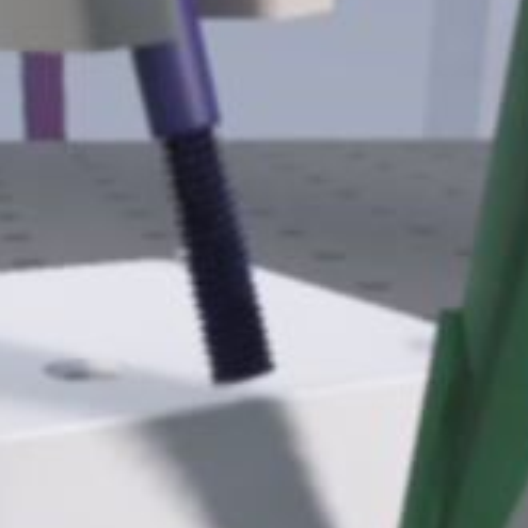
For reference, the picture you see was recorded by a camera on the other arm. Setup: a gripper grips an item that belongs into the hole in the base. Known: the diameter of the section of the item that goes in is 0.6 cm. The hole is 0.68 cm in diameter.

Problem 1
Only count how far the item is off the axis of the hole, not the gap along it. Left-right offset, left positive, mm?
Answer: -13.9 mm
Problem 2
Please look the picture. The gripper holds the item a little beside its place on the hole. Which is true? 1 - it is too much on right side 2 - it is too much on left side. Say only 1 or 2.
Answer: 1
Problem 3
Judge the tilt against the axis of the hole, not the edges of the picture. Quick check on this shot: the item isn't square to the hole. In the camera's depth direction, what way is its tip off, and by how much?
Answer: Toward the camera, 5°
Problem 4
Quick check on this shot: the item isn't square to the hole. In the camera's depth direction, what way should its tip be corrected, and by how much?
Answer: Away from the camera, 5°
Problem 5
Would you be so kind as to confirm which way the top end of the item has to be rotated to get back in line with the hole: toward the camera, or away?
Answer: Toward
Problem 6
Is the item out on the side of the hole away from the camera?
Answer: No
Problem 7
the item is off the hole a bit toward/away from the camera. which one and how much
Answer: toward, 11.1 mm
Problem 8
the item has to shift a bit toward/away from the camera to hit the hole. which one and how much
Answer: away, 11.1 mm
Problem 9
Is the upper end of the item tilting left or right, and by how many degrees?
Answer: Left, 14 degrees
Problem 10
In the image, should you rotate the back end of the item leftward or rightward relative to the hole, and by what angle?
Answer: Rightward, 14°
